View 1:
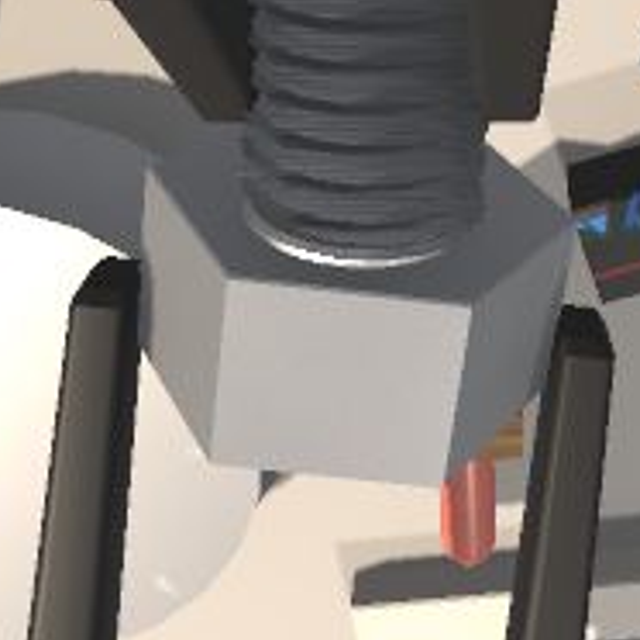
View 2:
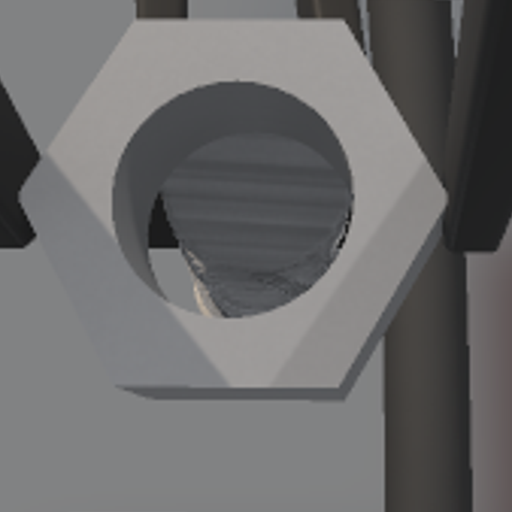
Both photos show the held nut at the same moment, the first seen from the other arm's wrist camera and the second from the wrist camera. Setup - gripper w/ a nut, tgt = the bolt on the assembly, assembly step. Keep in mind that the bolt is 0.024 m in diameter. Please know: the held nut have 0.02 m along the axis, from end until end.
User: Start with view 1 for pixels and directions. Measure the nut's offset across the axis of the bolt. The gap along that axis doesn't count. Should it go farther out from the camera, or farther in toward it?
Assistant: Farther in toward the camera, 7.4 mm.
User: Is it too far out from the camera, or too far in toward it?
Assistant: Too far out from the camera, 7.4 mm.
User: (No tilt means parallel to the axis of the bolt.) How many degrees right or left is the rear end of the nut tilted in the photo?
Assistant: 5° left.
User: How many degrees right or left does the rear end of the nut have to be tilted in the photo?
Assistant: 5° right.
